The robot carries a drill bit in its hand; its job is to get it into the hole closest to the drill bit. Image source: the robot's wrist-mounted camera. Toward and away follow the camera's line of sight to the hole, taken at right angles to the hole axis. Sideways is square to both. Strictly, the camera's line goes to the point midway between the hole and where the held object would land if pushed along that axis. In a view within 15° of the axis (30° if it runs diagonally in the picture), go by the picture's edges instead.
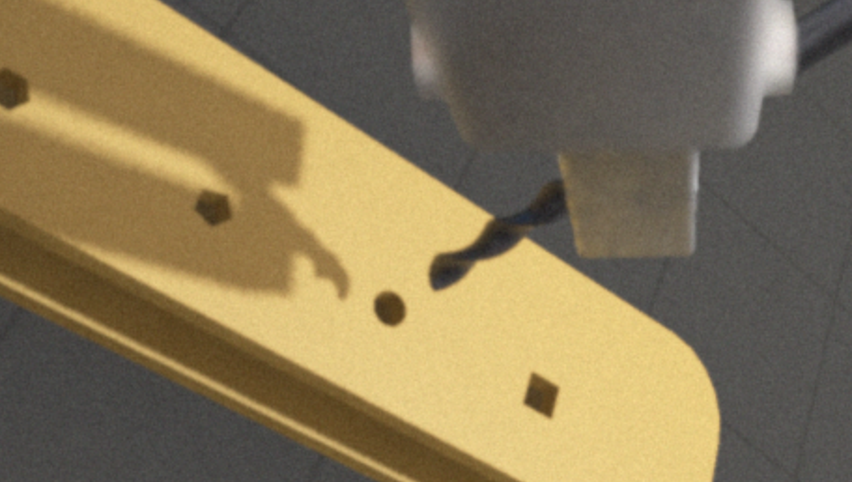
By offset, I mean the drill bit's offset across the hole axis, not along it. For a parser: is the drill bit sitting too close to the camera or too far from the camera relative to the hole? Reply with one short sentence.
It is too close to the camera.
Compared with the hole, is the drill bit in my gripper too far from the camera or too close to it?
It's too close to the camera.
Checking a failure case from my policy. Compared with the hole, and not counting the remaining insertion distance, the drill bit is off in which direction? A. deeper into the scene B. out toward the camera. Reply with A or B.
B
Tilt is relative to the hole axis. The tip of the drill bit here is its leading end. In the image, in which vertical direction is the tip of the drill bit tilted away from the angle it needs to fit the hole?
Down
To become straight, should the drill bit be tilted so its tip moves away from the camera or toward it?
It should be tilted so its tip moves away from the camera.
